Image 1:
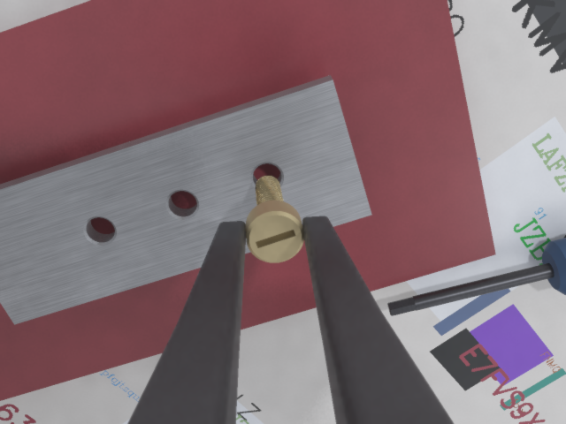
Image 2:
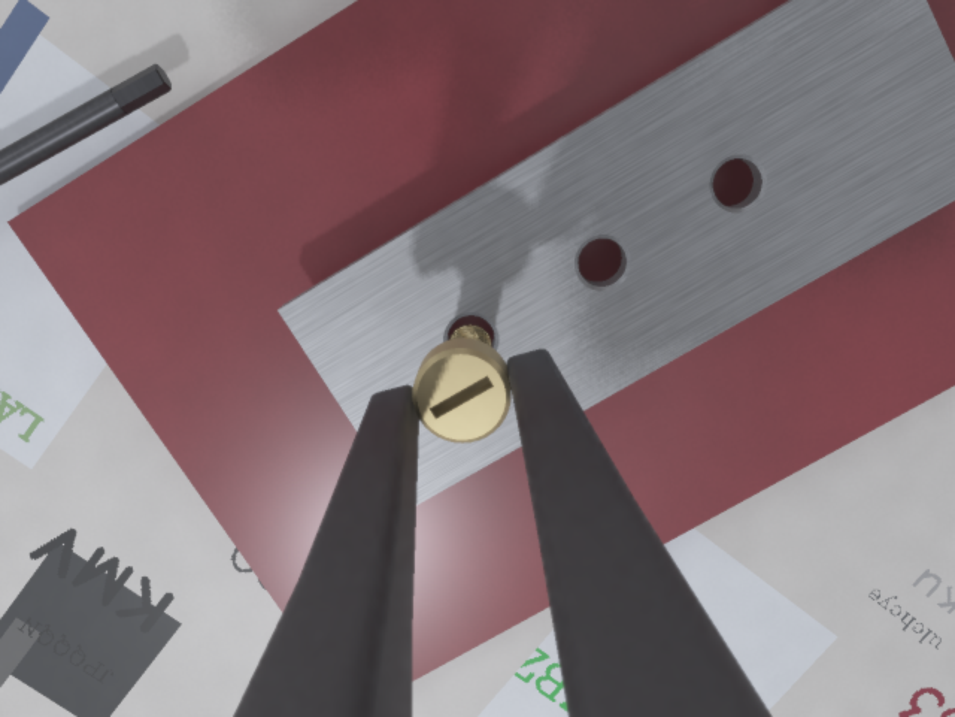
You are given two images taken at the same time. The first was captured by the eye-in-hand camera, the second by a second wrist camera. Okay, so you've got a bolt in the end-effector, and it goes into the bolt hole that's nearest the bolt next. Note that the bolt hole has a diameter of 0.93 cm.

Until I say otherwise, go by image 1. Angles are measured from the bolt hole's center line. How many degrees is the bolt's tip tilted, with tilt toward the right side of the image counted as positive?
-2°
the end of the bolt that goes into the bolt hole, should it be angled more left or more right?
right
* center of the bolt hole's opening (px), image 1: (267, 177)
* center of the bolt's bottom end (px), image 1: (267, 186)
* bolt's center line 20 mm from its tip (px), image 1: (271, 214)
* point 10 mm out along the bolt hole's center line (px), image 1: (267, 190)
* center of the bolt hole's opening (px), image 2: (471, 339)
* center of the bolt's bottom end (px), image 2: (470, 345)
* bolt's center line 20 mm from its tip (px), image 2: (465, 372)
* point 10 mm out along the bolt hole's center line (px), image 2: (471, 351)
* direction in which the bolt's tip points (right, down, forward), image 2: [0.02, -0.24, 0.97]
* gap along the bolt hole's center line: 0.0065 m
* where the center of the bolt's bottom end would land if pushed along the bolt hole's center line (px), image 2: (470, 337)
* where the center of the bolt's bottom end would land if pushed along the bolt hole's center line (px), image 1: (267, 179)
